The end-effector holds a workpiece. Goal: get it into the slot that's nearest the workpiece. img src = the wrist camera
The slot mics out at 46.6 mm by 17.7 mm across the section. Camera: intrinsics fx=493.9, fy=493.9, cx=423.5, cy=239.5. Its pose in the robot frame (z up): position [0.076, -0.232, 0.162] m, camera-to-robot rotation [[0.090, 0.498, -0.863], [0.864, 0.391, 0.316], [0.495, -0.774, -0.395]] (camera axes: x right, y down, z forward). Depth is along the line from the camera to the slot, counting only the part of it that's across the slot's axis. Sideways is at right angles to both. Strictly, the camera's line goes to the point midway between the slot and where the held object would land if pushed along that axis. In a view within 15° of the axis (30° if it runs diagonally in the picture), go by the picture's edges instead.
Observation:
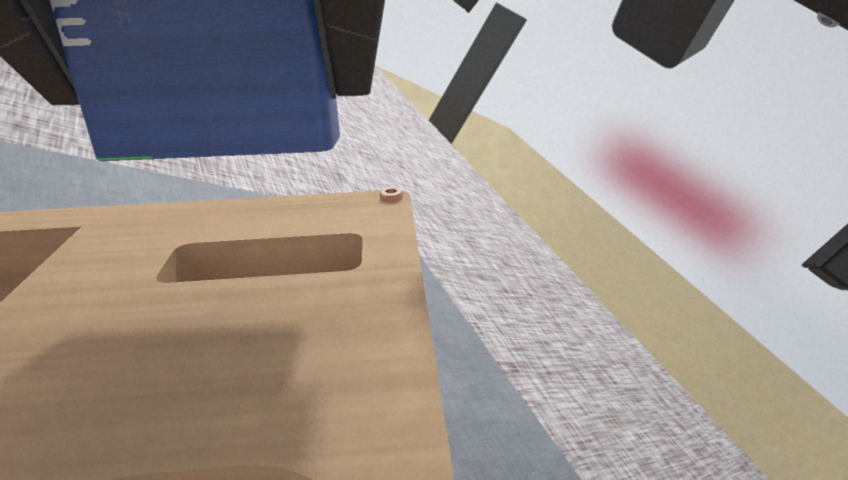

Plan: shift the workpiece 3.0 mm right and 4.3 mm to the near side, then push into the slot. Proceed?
No. That move goes the wrong way. Swing the workpiece's rear end 7.0 deg to the near side, pivoting on its leading end. Turn it 2.8 deg counterclockwise, as seen from its rear end. Shift the workpiece 3.0 mm right and 4.3 mm to the far side. Then guide it straight in.
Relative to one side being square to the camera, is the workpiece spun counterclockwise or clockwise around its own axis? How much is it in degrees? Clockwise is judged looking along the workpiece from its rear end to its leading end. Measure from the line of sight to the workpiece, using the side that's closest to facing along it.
Clockwise, 20.2 deg
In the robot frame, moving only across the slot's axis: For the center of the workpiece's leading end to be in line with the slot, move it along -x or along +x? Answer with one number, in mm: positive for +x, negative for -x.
-5.0
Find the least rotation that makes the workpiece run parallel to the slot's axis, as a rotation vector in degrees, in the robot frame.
[0, 6, 4]
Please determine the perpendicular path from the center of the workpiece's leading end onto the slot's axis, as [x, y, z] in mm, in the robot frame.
[-5.0, 1.4, 0.8]
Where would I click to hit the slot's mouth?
(265, 256)
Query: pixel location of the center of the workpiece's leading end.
(225, 147)
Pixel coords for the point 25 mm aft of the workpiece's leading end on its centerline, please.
(199, 11)
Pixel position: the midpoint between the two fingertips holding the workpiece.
(216, 90)
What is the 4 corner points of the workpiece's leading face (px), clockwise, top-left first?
(89, 162), (133, 144), (341, 135), (332, 151)
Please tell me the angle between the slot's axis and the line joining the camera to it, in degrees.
60.2 deg
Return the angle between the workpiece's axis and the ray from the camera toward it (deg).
79.3 deg
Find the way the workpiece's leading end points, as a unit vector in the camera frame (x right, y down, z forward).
[0.04, 0.92, 0.39]
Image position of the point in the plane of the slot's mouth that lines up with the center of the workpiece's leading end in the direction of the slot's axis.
(253, 268)
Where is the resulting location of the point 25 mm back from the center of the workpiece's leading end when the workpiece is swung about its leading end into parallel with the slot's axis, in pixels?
(194, 12)
